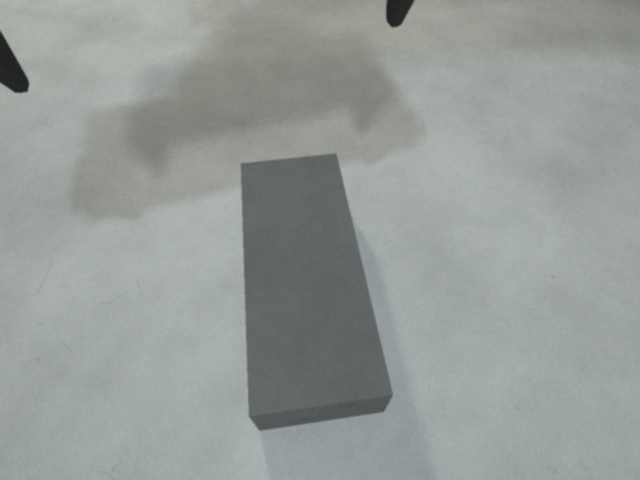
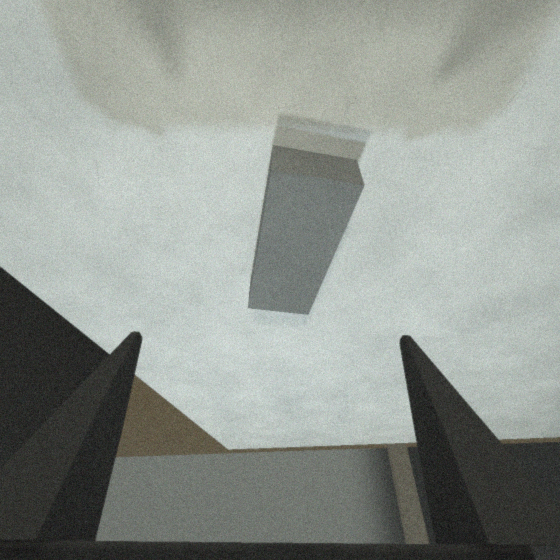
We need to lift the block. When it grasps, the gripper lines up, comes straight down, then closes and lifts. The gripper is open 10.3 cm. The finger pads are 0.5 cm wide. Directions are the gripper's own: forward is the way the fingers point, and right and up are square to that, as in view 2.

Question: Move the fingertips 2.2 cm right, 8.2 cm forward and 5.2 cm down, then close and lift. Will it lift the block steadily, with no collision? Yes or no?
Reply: Yes

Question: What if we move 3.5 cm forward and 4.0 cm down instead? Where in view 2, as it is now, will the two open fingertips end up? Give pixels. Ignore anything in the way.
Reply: (182, 317) and (363, 319)

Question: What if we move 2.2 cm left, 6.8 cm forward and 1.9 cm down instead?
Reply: (148, 249) and (325, 251)
